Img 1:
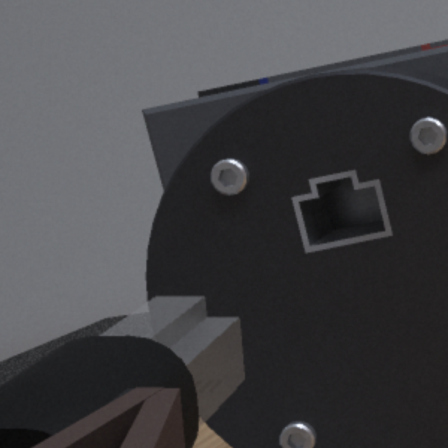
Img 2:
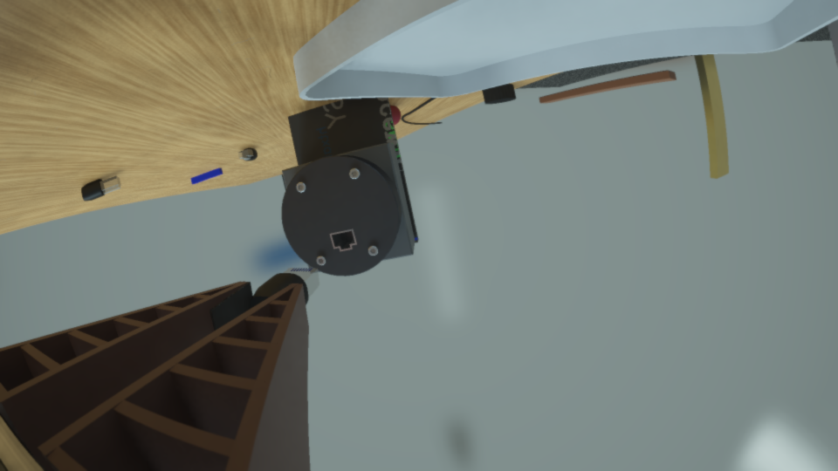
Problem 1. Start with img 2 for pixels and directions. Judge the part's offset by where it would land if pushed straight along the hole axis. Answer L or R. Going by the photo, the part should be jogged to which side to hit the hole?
L

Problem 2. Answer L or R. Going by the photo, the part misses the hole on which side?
R

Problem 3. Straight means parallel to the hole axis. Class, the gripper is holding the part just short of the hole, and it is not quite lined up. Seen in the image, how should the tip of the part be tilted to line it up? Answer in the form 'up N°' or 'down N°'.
up 3°

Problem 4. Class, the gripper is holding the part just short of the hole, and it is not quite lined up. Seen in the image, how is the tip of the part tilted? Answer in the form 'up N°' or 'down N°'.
down 3°

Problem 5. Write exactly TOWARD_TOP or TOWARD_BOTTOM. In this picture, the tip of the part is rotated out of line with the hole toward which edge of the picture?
TOWARD_BOTTOM

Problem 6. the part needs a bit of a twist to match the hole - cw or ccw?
ccw

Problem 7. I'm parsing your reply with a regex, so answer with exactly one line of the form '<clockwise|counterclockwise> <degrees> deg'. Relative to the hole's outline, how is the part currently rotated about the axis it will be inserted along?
clockwise 11 deg

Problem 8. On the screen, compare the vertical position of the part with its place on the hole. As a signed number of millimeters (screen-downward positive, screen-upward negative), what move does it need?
+3.3 mm
